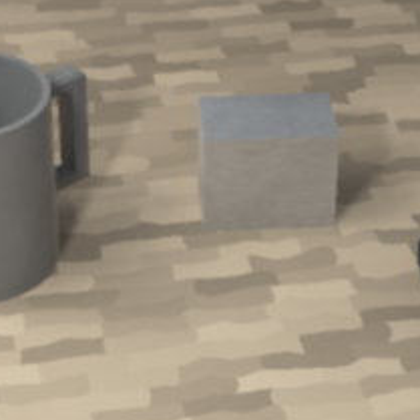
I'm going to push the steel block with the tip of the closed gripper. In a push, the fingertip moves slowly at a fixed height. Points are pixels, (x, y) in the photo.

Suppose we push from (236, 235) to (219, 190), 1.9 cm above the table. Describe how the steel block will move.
It slides, and turns clockwise by about 35° (seen from above).
